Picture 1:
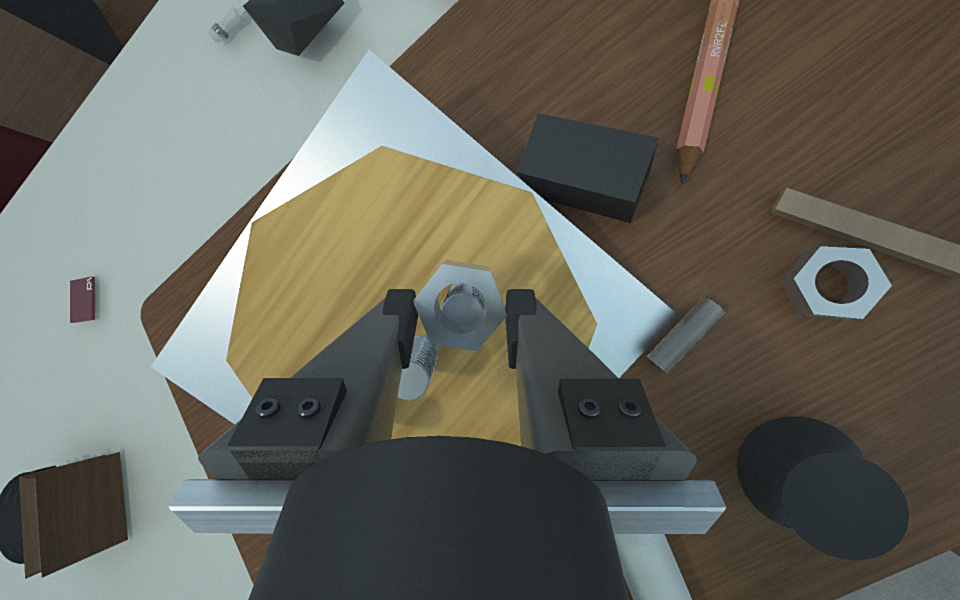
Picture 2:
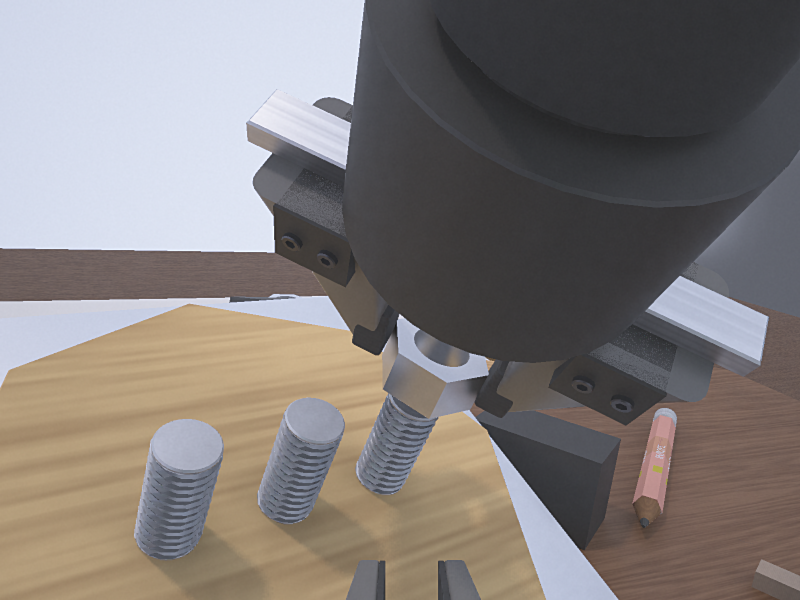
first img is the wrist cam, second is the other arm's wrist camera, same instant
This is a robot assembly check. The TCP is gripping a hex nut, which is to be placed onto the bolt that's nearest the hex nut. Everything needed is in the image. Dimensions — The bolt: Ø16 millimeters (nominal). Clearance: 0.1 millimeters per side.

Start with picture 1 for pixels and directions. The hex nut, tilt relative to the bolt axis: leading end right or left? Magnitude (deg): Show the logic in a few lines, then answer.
Leading end at (462,299)
10 mm back along its center line: (460,306)
If it were straight, that would be at (460,306)
The difference has a component of 0.1 px left
At about 3.15 px/mm, that's 0.1 / 3.15 = 0.0 mm
Its rear end leans asin(0.0 / 10) = 0° that way
Final answer: 0°
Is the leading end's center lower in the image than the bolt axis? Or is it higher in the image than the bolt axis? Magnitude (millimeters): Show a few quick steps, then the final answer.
Leading end at (462,299), bolt at (462,314)
Gap along the axis ≈ 2.1 mm
Pushed straight on, it lands at (462,298)
Its miss has a component of 16.3 px toward the top of the picture
Scale that way ≈ 2.8 px/mm
Offset = 16.3 / 2.8 = 5.8 mm
Final answer: Higher, 5.8 mm
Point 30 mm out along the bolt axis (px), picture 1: (457,340)
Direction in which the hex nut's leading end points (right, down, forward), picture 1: [0.01, -0.20, 0.98]
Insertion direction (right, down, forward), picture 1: [0.00, -0.20, 0.98]
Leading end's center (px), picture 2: (424,382)
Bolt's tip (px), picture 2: (416,399)
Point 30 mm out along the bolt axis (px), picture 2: (456,315)
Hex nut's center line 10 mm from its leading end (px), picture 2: (437,356)
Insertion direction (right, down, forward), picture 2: [-0.33, 0.79, 0.52]
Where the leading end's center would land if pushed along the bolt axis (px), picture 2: (422,387)
